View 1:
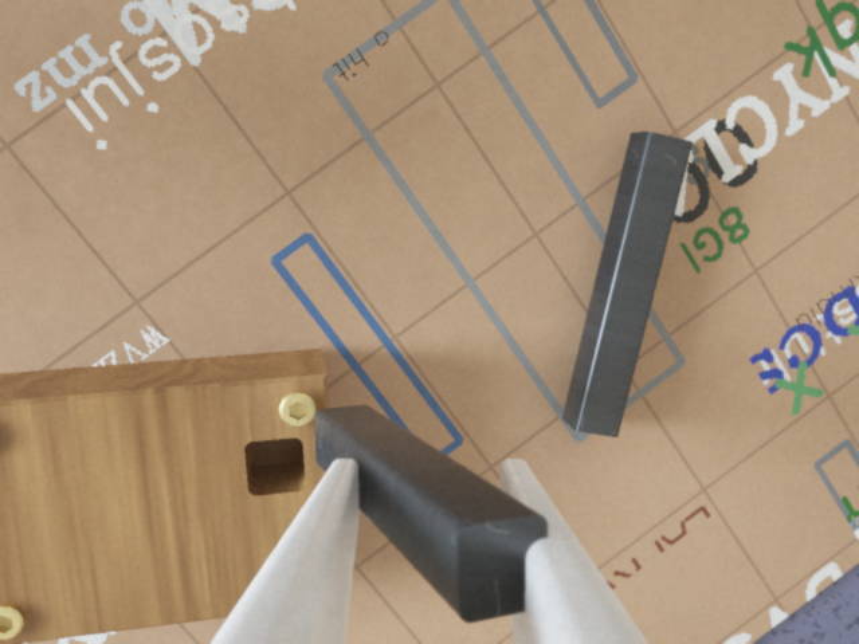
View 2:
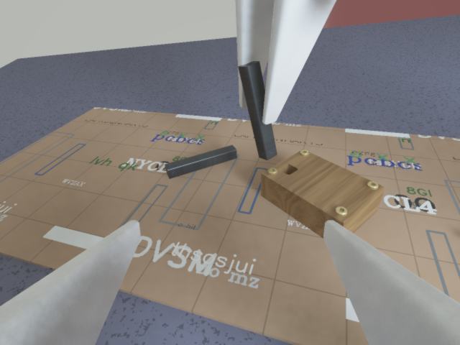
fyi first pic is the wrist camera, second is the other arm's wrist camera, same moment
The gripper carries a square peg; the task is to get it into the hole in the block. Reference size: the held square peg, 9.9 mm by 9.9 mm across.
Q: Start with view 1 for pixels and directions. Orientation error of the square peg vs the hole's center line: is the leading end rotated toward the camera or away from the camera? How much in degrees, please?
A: away, 4.9°

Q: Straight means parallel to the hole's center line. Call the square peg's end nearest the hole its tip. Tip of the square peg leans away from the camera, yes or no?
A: Yes

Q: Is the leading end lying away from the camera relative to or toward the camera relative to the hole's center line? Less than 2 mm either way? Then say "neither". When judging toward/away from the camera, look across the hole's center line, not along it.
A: toward

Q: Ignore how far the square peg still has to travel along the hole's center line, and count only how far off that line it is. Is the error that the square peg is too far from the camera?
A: No

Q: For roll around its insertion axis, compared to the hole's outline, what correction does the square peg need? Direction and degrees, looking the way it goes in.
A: Counterclockwise 2.4°

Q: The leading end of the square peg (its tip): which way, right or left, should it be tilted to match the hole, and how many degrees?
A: Right, 11.3°

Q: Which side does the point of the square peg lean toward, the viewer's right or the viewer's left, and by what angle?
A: The viewer's left, 11.3°
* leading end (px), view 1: (344, 435)
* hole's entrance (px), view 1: (275, 466)
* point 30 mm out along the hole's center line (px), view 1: (273, 542)
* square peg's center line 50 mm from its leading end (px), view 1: (461, 532)
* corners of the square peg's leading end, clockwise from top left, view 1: (314, 409), (371, 403), (373, 461), (316, 468)
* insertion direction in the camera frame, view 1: [-0.17, -0.19, 0.97]
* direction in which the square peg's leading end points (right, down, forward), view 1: [-0.36, -0.09, 0.93]
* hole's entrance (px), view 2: (288, 169)
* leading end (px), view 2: (268, 155)
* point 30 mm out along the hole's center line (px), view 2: (291, 129)
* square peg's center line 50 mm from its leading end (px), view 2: (252, 82)
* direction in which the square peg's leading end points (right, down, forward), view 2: [0.25, 0.83, 0.49]
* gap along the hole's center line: 8.9 mm
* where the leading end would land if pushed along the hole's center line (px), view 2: (267, 166)
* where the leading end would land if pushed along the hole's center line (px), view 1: (340, 419)
